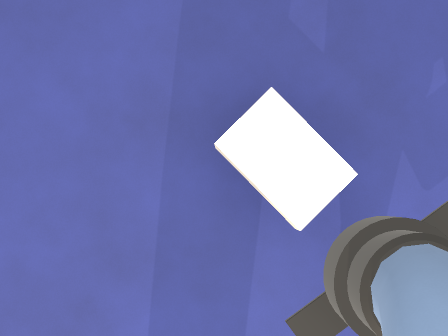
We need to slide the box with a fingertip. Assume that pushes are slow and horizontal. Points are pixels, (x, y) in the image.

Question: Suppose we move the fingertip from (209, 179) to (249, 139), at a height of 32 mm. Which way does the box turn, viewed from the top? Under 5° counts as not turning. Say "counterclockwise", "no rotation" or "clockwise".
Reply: clockwise
